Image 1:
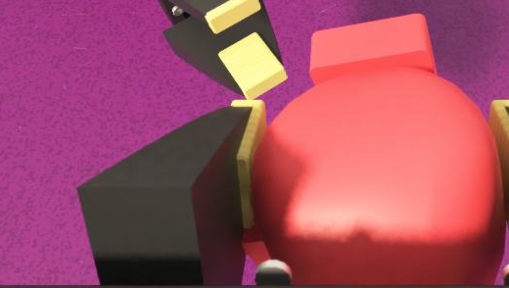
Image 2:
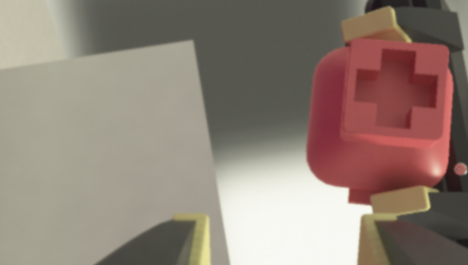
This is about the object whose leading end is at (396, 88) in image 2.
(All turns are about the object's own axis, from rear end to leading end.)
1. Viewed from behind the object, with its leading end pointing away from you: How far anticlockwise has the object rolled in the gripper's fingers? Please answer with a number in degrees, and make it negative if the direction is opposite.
14

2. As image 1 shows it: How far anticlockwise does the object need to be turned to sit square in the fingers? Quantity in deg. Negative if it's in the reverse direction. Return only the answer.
-14

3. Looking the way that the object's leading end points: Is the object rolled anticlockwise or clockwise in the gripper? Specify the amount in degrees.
anticlockwise, 14 deg

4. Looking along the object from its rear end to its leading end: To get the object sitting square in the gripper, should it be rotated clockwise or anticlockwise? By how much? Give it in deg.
clockwise, 14 deg
